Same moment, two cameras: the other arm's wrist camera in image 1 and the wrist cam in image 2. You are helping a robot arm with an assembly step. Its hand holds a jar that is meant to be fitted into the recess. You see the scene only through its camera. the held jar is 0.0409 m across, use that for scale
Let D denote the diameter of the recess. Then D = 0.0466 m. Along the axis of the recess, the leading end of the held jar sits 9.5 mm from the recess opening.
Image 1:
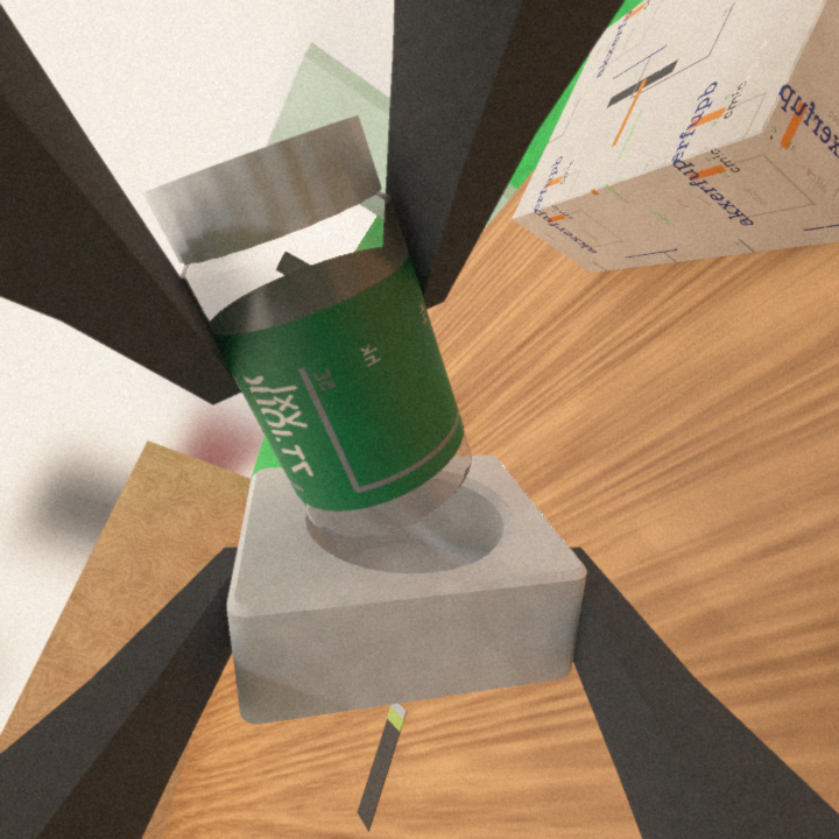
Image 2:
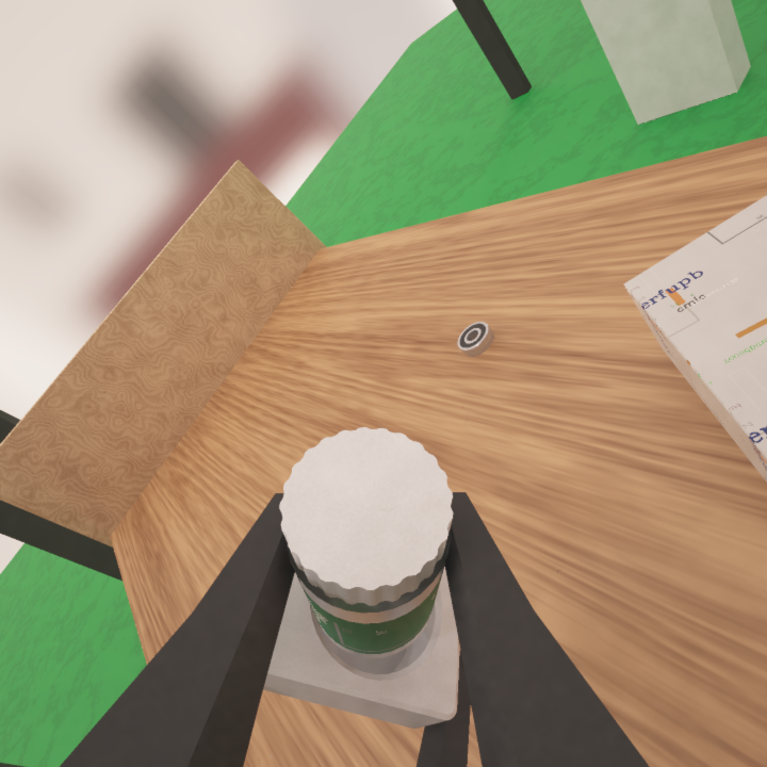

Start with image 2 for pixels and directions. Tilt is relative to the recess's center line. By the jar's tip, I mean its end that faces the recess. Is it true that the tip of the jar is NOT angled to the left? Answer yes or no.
yes
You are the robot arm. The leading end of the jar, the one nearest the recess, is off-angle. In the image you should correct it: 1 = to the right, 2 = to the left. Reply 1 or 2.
2
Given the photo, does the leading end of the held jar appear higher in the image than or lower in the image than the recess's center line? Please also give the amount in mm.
lower, 1 mm
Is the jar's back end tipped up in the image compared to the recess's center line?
no
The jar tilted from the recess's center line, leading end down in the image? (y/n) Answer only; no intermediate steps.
no
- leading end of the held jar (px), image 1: x=390, y=480
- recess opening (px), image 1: x=409, y=511
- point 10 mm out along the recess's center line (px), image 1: x=410, y=474
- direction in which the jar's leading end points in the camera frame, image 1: [0.30, 0.83, 0.48]
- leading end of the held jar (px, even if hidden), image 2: x=373, y=591
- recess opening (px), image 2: x=378, y=599
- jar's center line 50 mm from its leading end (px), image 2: x=369, y=537
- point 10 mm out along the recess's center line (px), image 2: x=388, y=590
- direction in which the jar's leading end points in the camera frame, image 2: [0.01, 0.61, 0.79]
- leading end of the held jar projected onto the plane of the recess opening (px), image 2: x=364, y=599
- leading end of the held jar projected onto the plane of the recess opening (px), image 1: x=390, y=515
